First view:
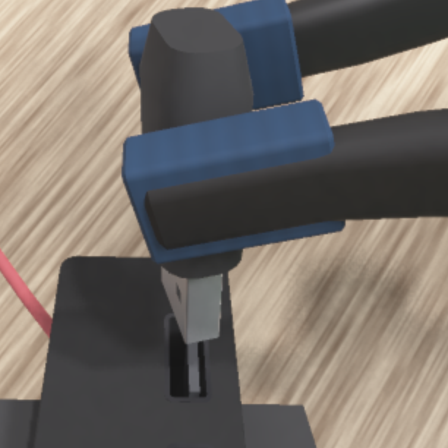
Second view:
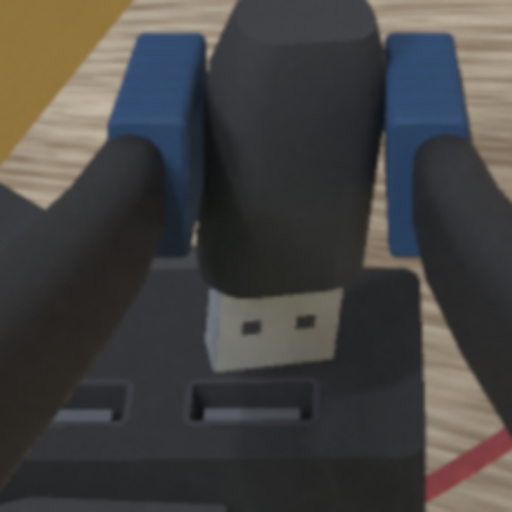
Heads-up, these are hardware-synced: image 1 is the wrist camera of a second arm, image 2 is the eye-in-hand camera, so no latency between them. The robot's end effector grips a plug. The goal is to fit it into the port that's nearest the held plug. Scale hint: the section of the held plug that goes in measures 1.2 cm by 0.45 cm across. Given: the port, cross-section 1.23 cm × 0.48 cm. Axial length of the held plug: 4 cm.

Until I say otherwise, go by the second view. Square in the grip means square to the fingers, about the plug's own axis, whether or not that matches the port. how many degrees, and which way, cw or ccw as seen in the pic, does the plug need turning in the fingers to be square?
14° cw

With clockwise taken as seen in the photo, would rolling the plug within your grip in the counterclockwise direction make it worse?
Yes

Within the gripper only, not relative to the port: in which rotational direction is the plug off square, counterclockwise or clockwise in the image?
Counterclockwise

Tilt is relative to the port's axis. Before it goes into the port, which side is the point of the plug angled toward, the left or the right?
It's angled toward the left.

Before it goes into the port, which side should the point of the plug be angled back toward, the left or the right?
It should be angled back toward the right.

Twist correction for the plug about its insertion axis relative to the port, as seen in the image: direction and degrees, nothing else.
clockwise 15°

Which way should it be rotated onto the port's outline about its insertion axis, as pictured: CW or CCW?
CW

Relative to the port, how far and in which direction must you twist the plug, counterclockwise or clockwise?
Twist it 15° clockwise.

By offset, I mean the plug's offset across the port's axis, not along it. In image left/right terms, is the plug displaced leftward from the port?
No
